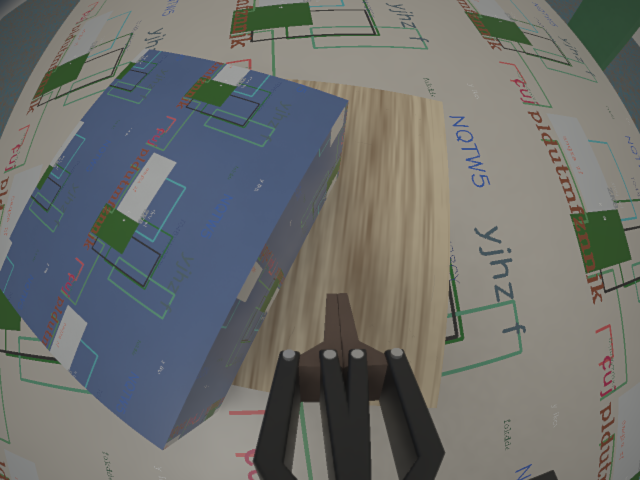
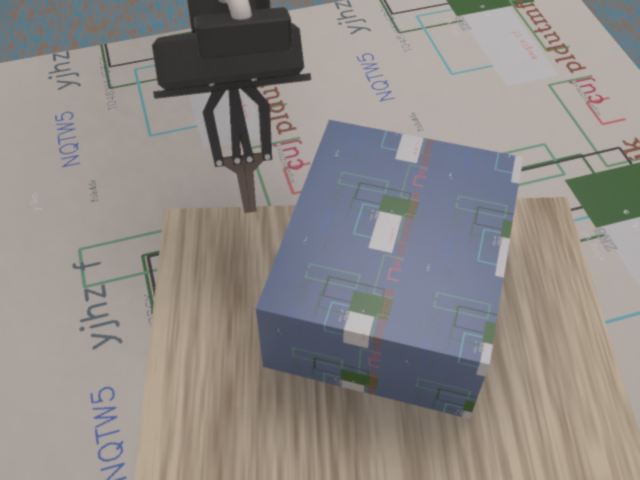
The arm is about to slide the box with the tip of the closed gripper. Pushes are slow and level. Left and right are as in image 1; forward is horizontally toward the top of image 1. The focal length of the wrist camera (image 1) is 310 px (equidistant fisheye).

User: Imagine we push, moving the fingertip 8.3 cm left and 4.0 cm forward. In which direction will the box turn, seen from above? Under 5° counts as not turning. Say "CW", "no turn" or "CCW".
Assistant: no turn

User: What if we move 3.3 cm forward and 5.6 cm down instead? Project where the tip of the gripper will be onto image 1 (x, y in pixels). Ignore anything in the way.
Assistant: (330, 271)

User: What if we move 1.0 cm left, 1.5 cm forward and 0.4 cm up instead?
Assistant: (316, 282)

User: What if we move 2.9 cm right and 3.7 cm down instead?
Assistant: (378, 315)

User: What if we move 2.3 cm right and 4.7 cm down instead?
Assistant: (365, 316)

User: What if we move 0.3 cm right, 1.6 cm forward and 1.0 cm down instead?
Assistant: (340, 284)

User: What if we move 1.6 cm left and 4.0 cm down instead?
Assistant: (307, 316)

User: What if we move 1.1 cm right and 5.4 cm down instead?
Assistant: (347, 317)

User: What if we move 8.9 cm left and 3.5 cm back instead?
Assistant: (170, 370)
